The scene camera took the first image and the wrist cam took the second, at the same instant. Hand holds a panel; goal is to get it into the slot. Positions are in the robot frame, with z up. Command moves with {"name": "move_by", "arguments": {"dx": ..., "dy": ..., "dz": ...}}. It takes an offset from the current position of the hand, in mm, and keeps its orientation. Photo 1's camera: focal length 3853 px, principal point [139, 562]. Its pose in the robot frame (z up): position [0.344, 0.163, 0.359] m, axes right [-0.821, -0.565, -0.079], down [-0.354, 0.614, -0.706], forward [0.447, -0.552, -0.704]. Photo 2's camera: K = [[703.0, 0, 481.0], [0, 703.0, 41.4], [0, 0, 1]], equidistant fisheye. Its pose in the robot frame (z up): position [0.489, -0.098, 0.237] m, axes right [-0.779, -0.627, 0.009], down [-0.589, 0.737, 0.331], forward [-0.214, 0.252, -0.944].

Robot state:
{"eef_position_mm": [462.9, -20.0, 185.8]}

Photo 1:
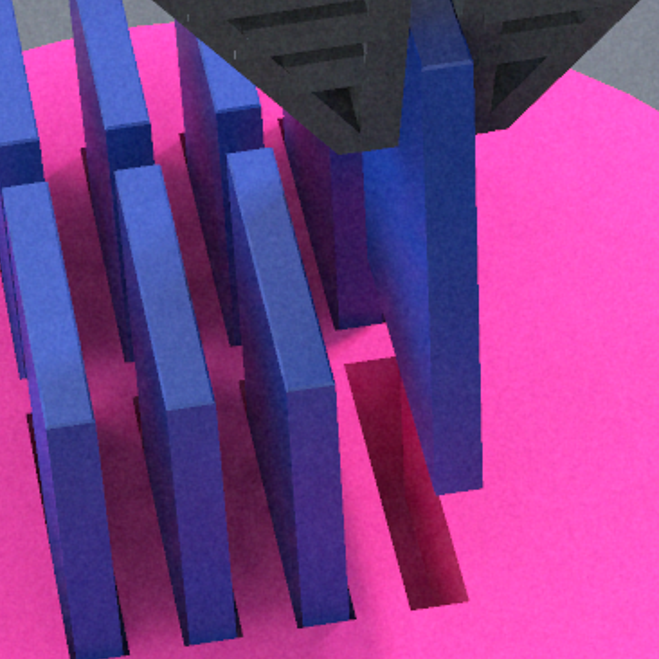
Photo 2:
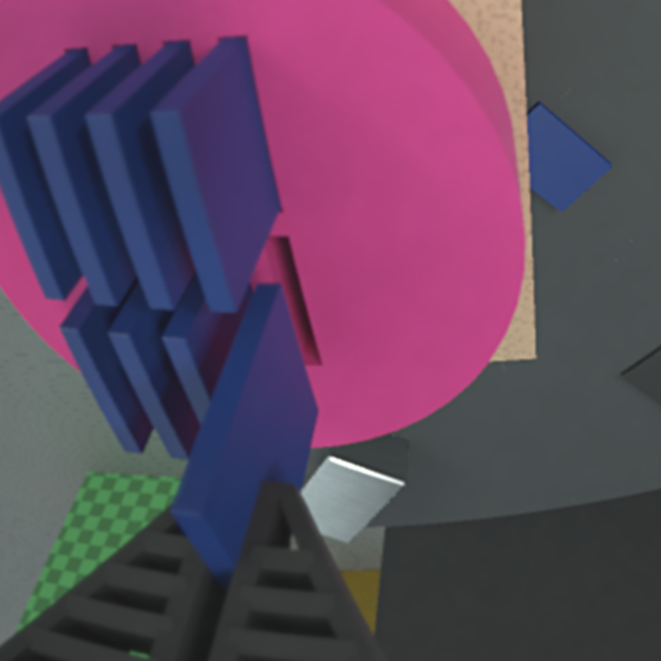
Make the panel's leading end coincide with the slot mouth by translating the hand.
{"name": "move_by", "arguments": {"dx": 1.3, "dy": 1.2, "dz": -11.0}}

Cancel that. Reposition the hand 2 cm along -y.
{"name": "move_by", "arguments": {"dx": 0.0, "dy": -20.0, "dz": 0.0}}
